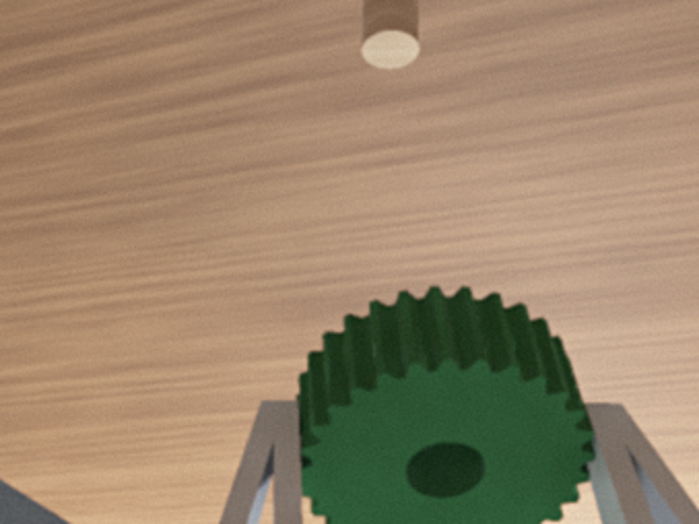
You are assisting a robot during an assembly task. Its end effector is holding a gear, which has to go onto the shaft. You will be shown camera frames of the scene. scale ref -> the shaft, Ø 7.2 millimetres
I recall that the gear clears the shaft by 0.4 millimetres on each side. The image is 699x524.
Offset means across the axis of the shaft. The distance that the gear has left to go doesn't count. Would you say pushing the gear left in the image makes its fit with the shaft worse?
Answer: No
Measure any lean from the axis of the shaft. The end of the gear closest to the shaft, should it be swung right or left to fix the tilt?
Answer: It should be swung right.
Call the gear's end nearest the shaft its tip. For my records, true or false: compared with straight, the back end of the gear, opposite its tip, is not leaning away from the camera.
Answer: True
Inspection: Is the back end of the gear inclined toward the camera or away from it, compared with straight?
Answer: The back end is inclined 24° toward the camera.
